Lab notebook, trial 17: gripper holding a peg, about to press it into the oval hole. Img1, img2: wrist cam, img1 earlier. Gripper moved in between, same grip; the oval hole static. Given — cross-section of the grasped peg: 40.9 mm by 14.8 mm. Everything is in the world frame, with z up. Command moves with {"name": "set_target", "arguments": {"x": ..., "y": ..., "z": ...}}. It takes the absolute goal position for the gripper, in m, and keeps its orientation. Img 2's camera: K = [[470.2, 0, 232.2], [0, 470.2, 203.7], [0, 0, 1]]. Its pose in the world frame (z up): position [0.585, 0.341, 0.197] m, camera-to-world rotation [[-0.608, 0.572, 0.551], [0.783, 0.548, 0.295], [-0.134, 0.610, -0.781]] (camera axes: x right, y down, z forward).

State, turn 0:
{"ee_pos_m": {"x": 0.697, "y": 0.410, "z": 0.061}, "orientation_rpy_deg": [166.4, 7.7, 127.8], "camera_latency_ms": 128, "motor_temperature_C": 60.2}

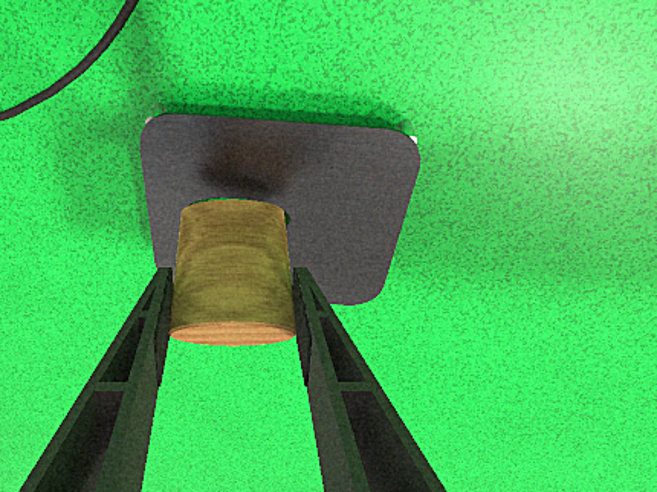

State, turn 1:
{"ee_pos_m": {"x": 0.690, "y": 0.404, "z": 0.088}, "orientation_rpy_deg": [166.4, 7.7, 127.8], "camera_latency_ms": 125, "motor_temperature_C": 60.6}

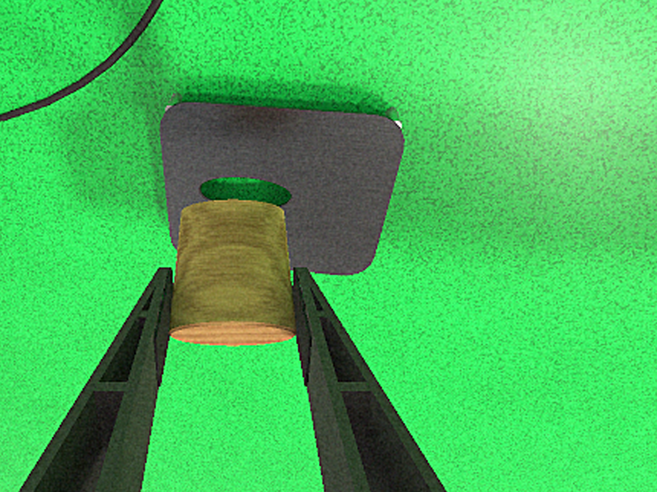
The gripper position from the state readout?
{"x": 0.690, "y": 0.404, "z": 0.088}
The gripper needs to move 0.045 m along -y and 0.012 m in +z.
{"name": "set_target", "arguments": {"x": 0.690, "y": 0.359, "z": 0.100}}
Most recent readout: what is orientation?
[166.4, 7.7, 127.8]
